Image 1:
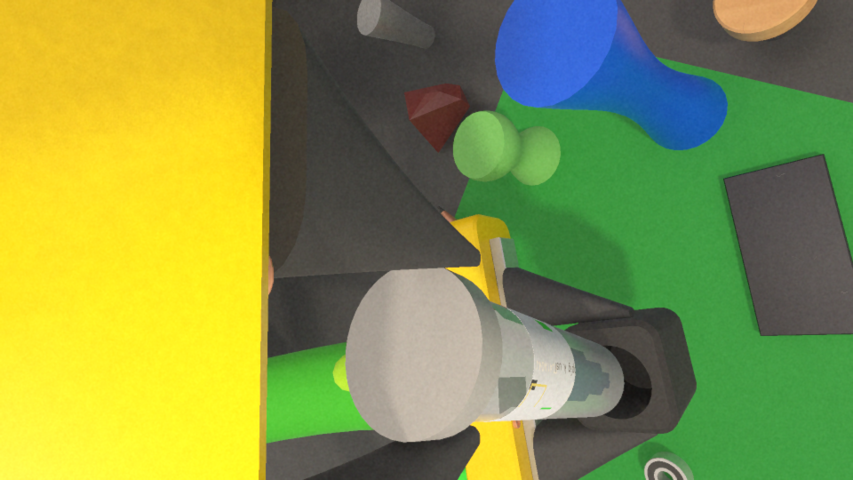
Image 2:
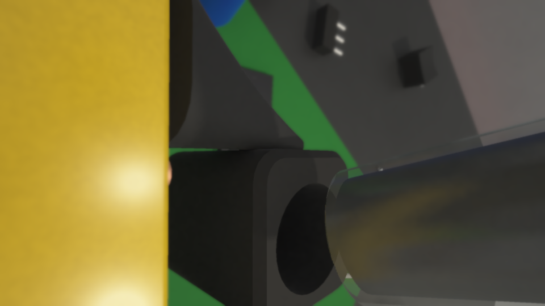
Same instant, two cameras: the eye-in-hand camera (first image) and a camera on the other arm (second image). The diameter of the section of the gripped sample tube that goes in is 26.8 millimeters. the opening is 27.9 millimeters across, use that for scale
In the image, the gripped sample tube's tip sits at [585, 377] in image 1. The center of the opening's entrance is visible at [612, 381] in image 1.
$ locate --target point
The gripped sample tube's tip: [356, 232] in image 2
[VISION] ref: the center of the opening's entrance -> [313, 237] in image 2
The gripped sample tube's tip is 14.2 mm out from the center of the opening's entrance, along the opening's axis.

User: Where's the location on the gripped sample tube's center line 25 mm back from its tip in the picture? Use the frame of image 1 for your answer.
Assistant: [561, 373]
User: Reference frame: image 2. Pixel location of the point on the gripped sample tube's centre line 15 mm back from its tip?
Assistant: [436, 225]
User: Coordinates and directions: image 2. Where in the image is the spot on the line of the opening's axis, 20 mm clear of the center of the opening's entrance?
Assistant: [393, 257]
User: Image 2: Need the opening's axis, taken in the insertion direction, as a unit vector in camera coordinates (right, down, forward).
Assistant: [-0.71, 0.01, 0.70]
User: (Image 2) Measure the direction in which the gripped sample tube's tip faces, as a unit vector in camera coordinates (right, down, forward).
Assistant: [-0.74, 0.27, 0.62]
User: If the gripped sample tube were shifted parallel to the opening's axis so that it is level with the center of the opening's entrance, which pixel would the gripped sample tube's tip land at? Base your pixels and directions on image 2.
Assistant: [302, 221]
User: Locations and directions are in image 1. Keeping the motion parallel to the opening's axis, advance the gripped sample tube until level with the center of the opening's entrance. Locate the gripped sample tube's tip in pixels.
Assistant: [598, 369]
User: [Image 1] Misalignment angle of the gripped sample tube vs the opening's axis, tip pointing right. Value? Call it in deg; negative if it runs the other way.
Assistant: -1
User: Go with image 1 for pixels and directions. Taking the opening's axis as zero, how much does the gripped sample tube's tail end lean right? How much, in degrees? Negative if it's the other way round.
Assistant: 1
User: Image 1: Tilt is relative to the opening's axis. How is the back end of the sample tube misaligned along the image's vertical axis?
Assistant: Tilted up
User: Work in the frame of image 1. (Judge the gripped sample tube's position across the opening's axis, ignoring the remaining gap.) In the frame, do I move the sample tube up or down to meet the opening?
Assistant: down
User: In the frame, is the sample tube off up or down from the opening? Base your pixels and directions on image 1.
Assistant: up
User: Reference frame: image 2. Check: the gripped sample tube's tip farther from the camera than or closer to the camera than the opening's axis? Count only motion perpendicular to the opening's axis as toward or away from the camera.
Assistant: closer
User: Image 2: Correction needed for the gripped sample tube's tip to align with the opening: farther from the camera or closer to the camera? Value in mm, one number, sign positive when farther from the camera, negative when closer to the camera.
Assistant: 5.7
